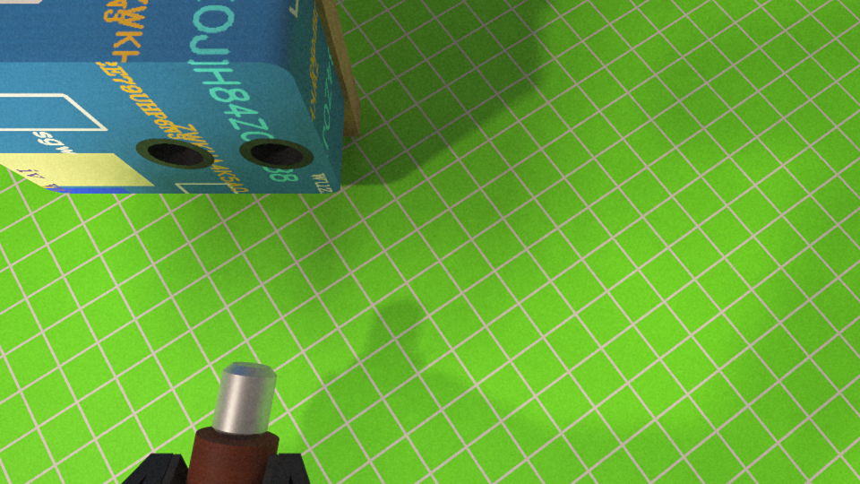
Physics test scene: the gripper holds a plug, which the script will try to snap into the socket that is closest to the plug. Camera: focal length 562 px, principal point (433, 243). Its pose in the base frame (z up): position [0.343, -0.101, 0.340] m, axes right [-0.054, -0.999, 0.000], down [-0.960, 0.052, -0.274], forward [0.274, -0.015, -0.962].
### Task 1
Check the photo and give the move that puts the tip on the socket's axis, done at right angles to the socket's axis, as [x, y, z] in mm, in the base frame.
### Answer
[-0.1, -2.2, 2.1]
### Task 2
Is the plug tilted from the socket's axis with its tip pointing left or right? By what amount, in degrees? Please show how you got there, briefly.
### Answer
Tip at (251, 364)
20 mm back along its center line: (232, 466)
If it were straight, that would be at (242, 470)
The difference has a component of 10.6 px left
At about 5.37 px/mm, that's 10.6 / 5.37 = 2.0 mm
Its rear end leans asin(2.0 / 20) = 6° that way, so its tip points right
So: 6 degrees right
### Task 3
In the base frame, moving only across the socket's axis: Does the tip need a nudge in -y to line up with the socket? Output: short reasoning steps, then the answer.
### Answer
Move right ≈ 1.5 mm, along [-0.05, -0.95, -0.30]
Move away from the camera ≈ -2.7 mm, along [0.02, 0.30, -0.96]
y: 1.5 × -0.95 + -2.7 × 0.3 = -2.2 mm
So: Yes
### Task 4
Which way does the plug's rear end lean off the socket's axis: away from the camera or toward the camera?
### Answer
Away
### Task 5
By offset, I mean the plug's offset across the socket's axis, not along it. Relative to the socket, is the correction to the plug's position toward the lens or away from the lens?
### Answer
Toward the lens
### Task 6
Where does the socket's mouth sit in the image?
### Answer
(277, 154)
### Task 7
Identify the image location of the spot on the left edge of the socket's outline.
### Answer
(250, 151)
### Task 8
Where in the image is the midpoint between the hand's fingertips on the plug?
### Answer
(231, 467)
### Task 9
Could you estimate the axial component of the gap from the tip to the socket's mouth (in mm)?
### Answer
45.5
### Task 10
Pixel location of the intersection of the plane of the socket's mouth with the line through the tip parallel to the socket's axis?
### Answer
(269, 158)
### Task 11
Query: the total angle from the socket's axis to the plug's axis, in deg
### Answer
12
